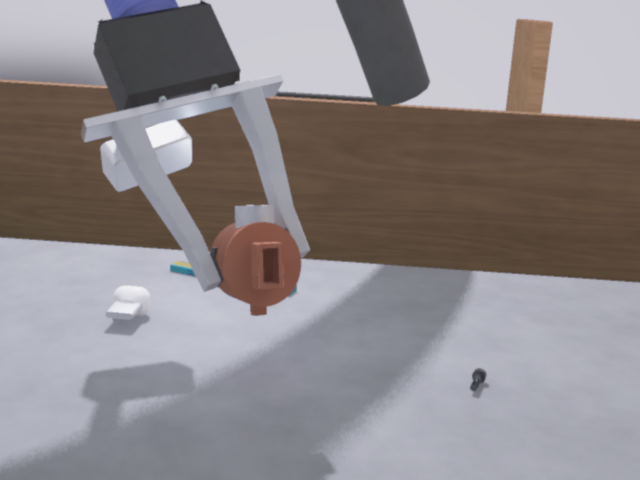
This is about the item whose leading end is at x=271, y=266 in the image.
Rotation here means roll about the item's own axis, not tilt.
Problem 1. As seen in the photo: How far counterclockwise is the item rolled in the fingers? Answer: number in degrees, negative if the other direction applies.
-14
